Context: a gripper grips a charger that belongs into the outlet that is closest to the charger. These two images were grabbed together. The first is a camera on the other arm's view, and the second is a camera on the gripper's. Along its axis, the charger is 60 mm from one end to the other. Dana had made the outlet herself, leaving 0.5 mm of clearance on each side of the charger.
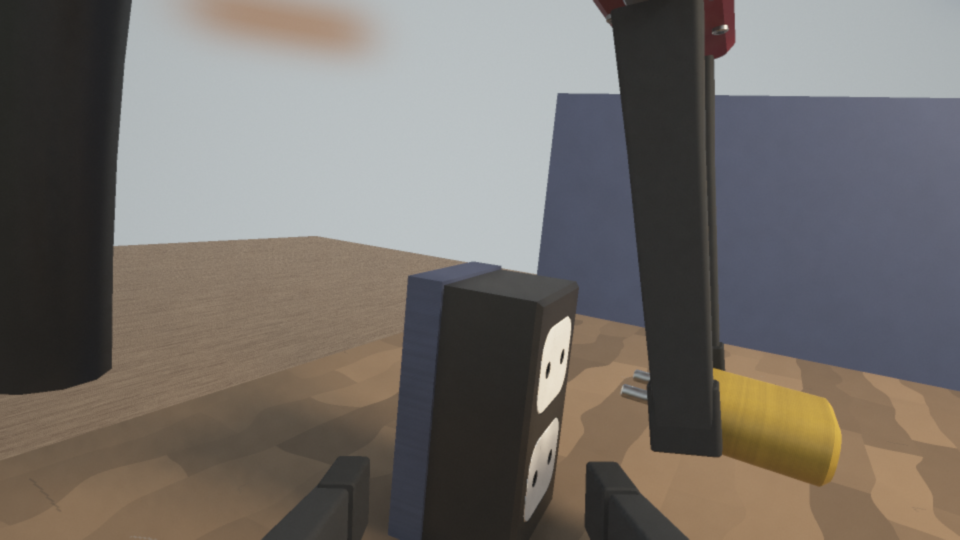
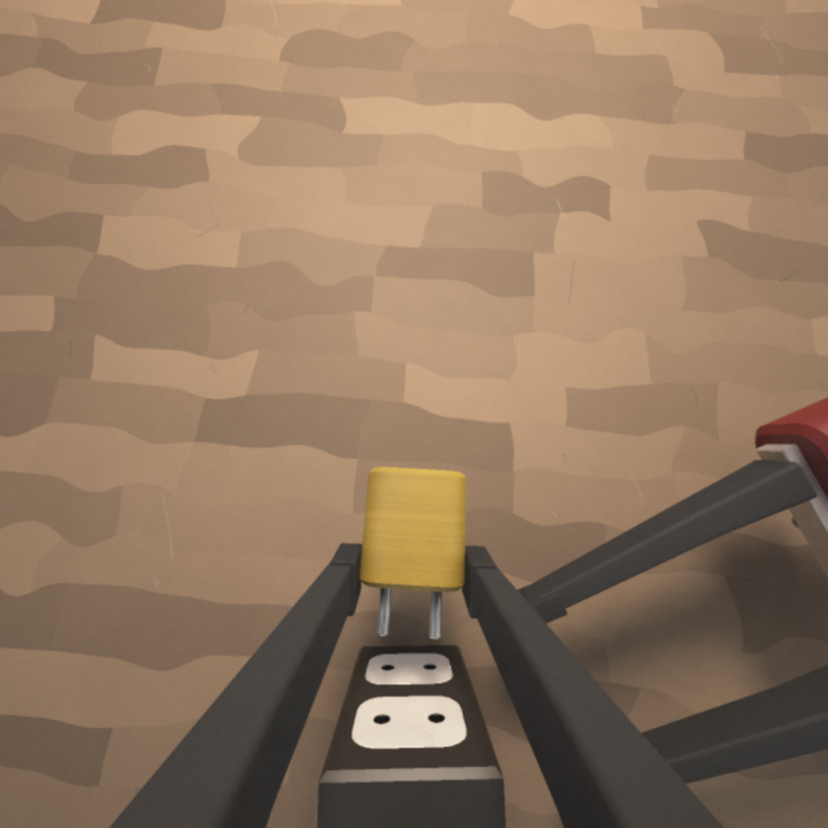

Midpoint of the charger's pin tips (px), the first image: [628, 382]
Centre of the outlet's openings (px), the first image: [555, 363]
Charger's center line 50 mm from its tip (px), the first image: [792, 430]
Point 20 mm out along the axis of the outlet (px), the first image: [611, 375]
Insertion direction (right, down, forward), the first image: [-0.91, -0.15, 0.38]
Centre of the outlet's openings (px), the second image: [409, 718]
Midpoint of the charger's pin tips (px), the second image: [408, 636]
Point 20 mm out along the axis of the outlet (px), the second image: [408, 654]
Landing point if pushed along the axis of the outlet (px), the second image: [409, 716]
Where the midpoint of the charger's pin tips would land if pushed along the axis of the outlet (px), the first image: [555, 365]
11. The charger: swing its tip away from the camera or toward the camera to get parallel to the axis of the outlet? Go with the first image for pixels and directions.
Toward
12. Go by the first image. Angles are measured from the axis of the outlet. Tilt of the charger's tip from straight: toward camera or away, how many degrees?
Away, 3°
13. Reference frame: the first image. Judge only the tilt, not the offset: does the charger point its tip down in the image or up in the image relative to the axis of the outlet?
Up
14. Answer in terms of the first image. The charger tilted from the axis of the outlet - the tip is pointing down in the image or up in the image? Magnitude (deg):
Up, 4°
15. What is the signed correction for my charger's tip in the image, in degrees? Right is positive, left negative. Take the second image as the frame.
4°
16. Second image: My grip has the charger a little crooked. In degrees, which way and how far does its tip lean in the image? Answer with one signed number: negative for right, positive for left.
4°
